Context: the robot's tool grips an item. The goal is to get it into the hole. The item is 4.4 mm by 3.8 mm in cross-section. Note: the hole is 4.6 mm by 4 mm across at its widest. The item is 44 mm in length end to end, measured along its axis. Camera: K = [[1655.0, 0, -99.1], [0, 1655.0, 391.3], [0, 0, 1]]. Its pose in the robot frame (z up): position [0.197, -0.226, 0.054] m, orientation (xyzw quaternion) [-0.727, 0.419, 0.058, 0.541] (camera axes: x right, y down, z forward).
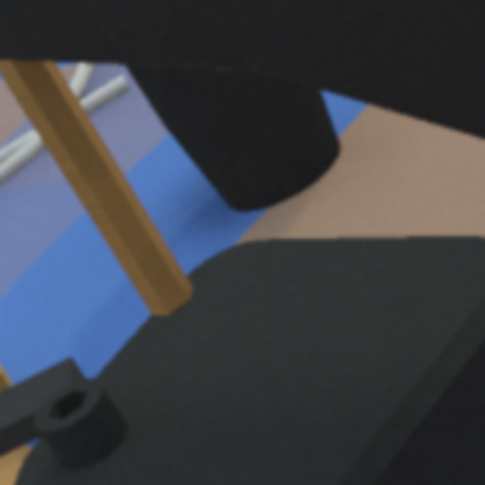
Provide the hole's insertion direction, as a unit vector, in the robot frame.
[0.00, 0.00, -1.00]
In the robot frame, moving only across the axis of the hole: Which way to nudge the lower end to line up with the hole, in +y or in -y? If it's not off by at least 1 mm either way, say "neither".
+y
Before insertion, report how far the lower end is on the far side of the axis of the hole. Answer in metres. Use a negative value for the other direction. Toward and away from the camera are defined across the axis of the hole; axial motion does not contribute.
-0.0145
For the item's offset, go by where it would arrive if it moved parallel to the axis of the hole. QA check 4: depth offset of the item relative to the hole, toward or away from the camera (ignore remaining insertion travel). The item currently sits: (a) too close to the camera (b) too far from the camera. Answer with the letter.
a
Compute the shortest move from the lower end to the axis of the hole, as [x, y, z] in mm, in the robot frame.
[-3.9, 19.4, 0.0]
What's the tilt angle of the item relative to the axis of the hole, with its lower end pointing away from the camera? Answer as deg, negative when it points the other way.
-1
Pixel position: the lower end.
(173, 302)
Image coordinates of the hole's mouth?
(67, 404)
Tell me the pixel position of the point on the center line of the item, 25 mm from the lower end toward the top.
(30, 72)
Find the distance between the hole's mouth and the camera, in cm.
16.7 cm
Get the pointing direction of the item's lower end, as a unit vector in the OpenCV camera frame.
[0.54, 0.74, 0.39]
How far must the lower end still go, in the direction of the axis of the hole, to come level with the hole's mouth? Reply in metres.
0.0105 m
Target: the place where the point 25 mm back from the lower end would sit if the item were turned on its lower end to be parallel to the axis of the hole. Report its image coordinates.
(31, 73)
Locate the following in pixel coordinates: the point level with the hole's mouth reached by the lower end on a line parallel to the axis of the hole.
(227, 390)
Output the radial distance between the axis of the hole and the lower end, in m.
0.0198 m
